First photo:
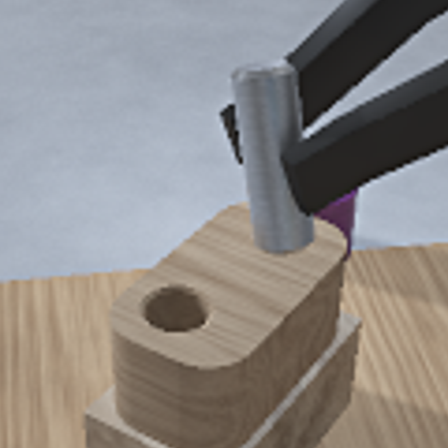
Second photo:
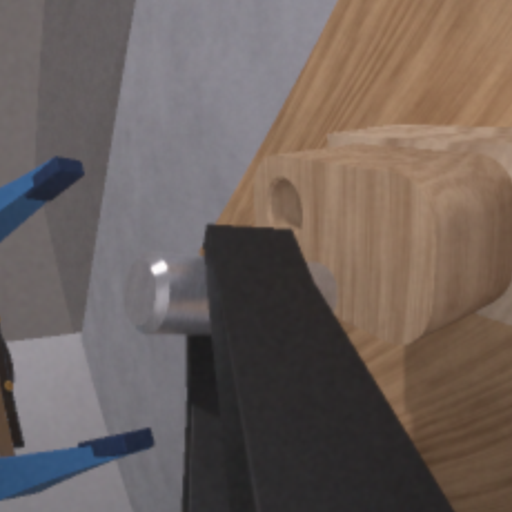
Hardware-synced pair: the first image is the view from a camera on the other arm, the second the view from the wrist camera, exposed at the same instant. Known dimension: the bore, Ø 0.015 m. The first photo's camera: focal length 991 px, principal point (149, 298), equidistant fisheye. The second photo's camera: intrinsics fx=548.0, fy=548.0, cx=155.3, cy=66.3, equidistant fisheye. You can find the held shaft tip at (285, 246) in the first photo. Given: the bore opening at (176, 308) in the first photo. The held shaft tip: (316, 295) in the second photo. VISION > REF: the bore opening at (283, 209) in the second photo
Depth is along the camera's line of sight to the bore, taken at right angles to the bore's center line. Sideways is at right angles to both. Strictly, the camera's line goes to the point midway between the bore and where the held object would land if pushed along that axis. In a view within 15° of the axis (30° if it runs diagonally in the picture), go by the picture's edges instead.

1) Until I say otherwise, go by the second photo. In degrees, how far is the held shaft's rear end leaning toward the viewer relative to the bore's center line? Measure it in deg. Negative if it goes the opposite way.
+13
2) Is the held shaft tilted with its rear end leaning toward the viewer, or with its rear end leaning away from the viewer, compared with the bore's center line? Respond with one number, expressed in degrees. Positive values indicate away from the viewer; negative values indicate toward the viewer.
-13
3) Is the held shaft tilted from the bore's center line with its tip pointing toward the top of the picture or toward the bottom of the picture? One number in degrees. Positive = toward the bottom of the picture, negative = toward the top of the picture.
+12
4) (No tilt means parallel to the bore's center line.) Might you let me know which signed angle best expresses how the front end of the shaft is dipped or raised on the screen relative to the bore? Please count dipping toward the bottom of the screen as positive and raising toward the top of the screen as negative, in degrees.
+12°
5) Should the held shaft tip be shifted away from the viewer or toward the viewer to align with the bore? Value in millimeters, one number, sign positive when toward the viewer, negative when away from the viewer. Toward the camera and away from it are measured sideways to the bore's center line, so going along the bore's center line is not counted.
-19
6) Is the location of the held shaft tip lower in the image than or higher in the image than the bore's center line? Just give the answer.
Lower
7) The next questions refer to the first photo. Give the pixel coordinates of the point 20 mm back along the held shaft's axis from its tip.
(275, 163)
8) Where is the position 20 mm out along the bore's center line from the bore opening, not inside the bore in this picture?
(176, 234)
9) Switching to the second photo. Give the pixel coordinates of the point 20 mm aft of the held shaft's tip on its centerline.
(243, 296)
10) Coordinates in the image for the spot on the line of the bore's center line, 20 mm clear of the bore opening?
(211, 222)
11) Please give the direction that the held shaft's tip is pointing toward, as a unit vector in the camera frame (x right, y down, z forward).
[0.86, 0.24, 0.44]
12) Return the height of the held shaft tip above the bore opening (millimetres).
8
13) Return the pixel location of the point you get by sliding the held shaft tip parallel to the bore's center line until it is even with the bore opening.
(345, 286)
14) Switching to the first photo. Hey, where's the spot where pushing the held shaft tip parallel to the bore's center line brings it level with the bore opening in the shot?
(283, 273)
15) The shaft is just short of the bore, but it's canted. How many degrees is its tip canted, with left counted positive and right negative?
-9°
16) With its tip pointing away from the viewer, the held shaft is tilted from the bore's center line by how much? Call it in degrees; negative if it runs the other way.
-15
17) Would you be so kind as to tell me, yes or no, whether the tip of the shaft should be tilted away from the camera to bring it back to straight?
Yes
